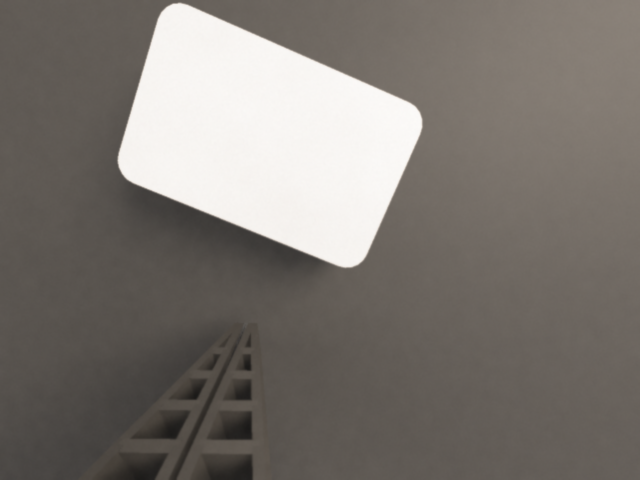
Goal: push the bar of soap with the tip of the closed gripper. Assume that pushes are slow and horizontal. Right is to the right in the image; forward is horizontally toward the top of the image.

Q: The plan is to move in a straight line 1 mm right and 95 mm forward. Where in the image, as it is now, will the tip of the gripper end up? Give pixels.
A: [240, 94]

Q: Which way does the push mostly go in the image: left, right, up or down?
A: up

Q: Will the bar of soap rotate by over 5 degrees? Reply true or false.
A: true
